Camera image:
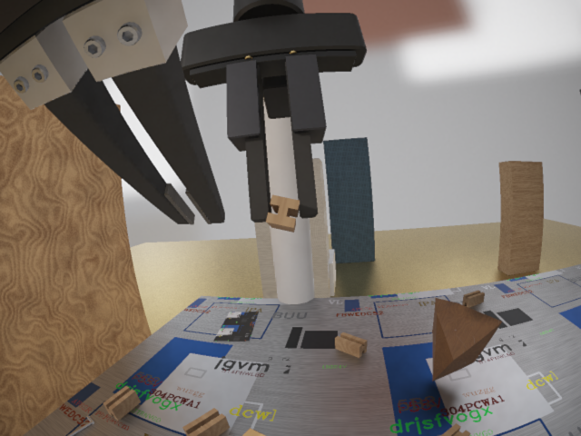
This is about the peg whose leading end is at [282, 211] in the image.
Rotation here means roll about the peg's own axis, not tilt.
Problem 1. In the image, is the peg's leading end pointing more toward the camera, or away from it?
Toward
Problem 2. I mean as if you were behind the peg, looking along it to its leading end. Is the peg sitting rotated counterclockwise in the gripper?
Yes
